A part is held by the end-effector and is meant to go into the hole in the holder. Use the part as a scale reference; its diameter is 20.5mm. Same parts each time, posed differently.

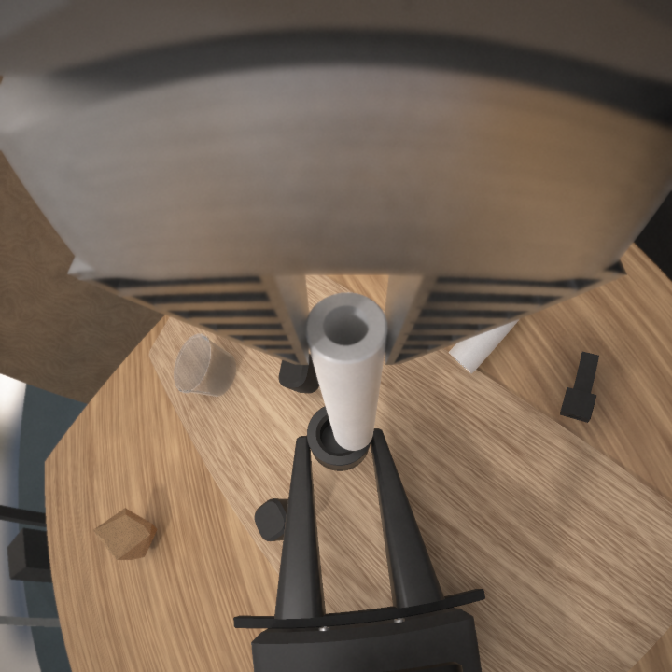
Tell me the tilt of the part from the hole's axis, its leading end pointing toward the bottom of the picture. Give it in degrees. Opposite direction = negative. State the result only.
0
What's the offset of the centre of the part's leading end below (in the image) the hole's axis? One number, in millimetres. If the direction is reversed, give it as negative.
0.4
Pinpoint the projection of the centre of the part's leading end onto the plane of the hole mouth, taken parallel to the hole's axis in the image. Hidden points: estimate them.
[353, 434]

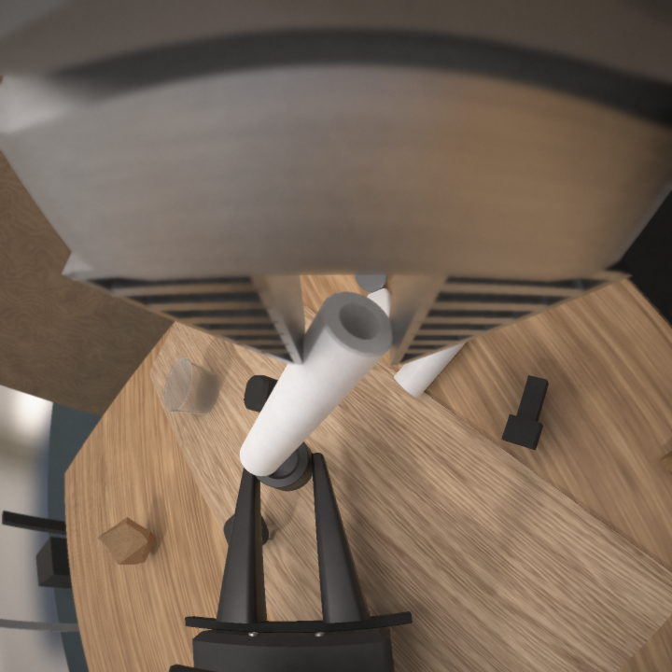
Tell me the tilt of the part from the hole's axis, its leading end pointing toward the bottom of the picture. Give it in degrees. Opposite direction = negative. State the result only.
9
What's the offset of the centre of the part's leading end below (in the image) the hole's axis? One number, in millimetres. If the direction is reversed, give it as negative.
5.1
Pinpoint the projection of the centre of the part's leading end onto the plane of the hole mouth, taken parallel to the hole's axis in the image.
[277, 466]

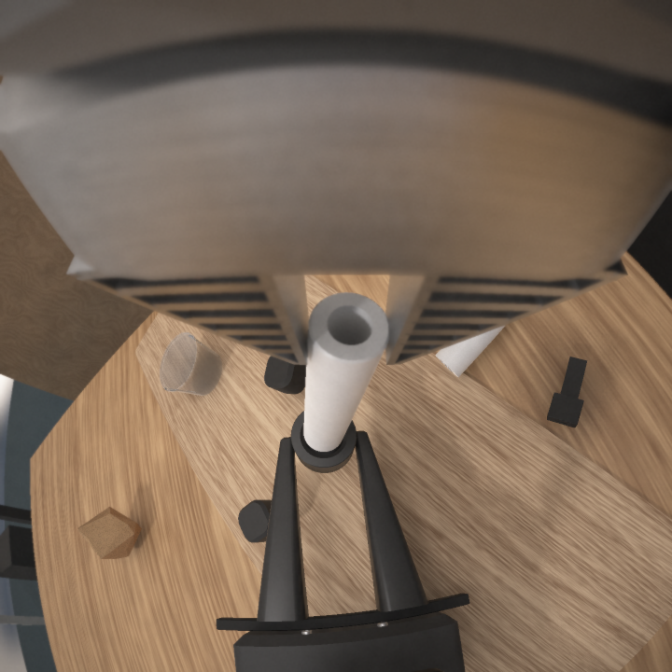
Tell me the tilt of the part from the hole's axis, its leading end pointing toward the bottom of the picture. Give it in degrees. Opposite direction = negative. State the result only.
0
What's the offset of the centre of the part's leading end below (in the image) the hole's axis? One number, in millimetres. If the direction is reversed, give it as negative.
-0.2
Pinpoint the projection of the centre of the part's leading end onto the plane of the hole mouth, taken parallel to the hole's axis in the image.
[323, 434]

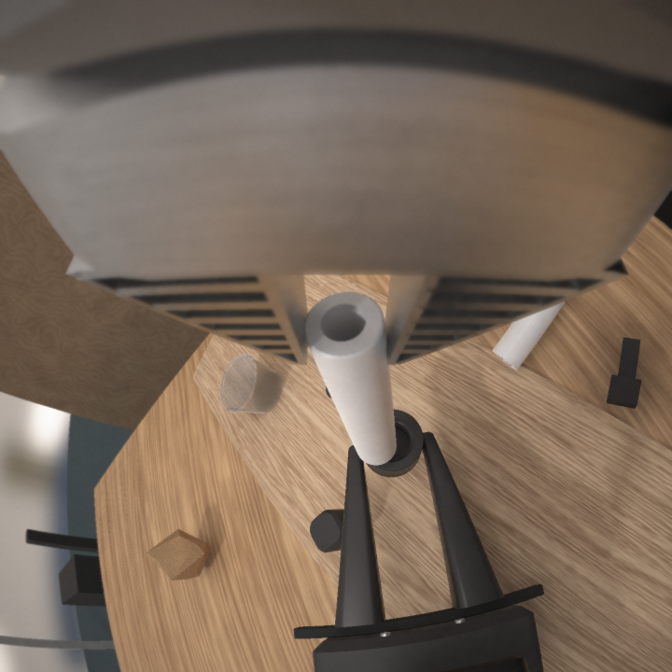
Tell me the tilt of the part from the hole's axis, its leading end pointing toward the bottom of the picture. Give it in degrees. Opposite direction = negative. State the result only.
3
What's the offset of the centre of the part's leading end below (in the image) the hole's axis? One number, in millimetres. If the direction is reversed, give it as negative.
5.3
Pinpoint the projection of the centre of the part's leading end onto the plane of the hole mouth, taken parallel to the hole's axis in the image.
[377, 449]

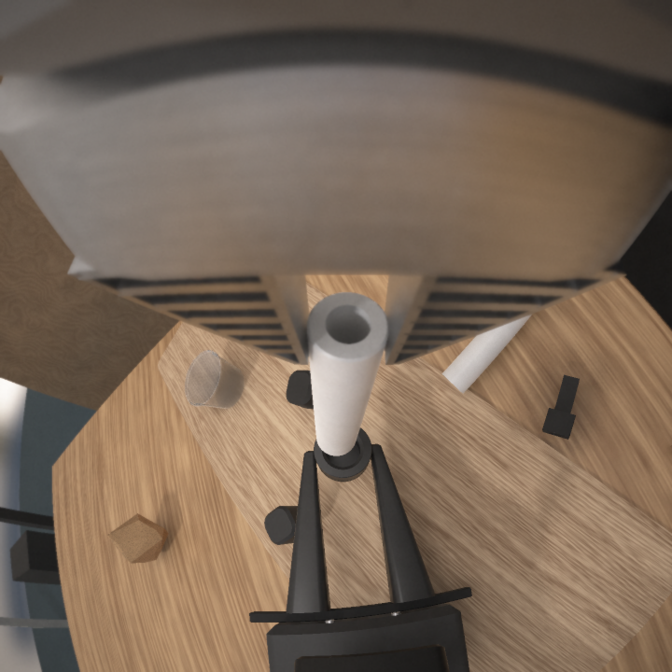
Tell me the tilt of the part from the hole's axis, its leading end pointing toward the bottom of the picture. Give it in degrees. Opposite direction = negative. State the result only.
1
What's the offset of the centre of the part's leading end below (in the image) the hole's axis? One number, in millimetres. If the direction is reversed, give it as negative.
-0.1
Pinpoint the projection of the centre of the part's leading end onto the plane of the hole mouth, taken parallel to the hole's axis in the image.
[337, 449]

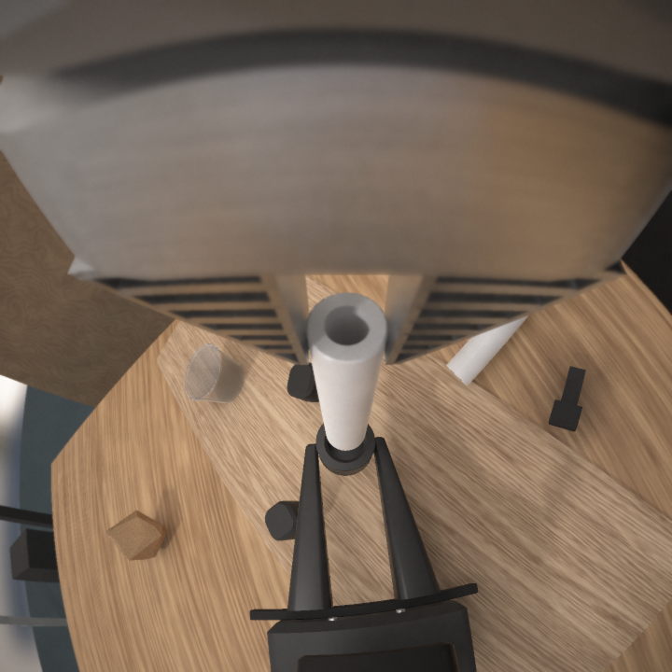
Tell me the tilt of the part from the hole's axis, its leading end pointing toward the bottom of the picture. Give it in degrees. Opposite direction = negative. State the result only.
0
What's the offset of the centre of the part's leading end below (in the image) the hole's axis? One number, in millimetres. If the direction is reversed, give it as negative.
0.0
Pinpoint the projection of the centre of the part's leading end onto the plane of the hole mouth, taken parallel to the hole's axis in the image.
[345, 441]
